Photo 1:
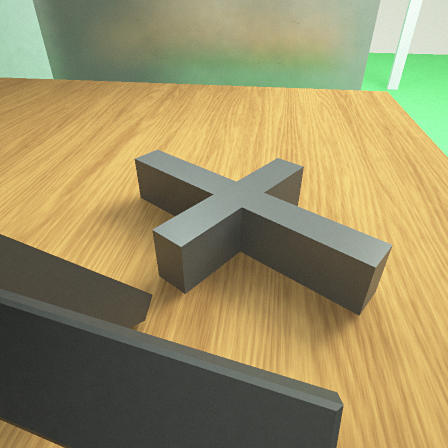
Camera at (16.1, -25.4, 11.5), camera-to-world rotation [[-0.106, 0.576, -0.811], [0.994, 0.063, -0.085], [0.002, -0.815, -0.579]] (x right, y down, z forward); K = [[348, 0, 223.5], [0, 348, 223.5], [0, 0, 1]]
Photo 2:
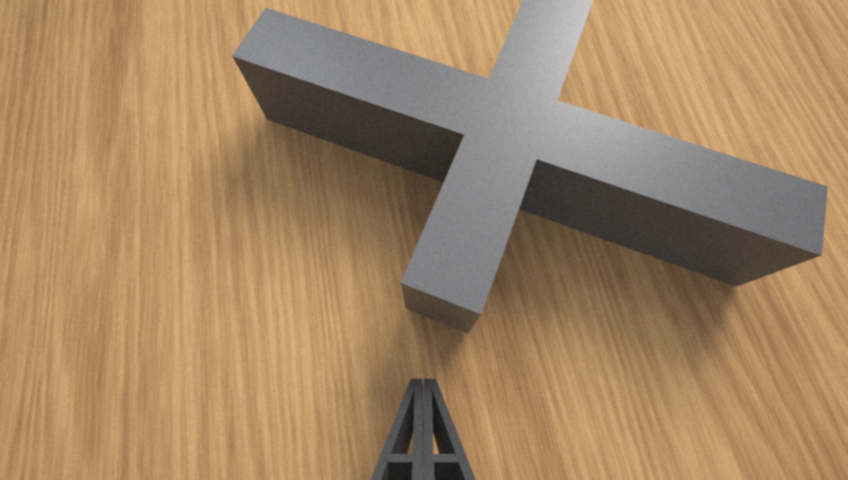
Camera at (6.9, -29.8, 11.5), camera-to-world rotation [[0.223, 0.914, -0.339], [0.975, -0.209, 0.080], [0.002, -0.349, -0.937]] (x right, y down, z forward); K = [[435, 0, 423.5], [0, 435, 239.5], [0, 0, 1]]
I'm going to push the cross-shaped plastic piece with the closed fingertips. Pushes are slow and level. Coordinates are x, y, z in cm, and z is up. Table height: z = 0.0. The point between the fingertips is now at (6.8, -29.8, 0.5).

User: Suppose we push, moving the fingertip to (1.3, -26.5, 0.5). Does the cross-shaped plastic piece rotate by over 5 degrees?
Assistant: No

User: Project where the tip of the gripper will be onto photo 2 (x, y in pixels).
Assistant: (492, 172)
